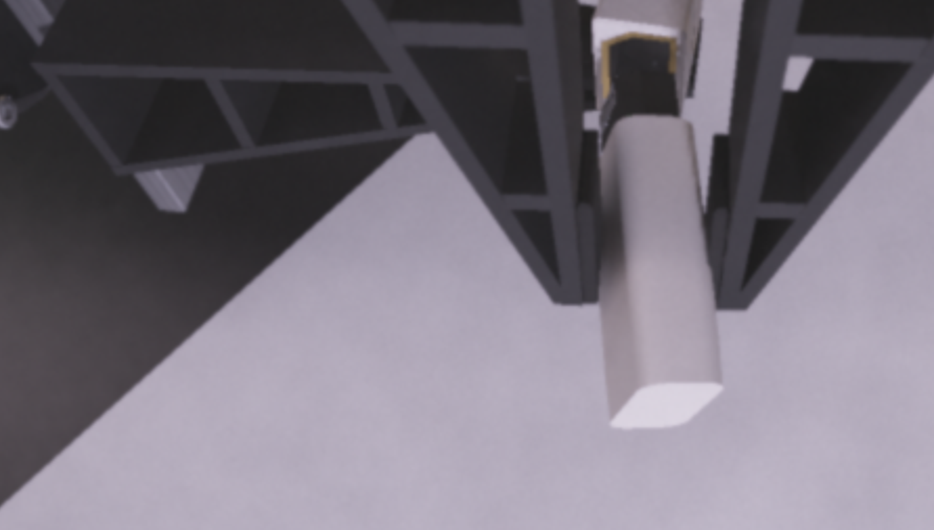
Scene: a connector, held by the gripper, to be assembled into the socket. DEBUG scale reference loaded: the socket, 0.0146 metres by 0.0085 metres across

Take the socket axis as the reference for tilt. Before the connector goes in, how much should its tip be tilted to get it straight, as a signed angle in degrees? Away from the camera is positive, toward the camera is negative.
+7°

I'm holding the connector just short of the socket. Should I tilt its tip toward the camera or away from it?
Away from the camera.

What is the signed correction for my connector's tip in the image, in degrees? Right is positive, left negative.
16°

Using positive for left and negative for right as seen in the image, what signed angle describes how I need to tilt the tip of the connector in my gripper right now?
-16°

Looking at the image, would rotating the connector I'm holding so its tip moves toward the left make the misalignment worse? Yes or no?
Yes

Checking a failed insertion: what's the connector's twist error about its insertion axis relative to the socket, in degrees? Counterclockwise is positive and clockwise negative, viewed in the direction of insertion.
-14°
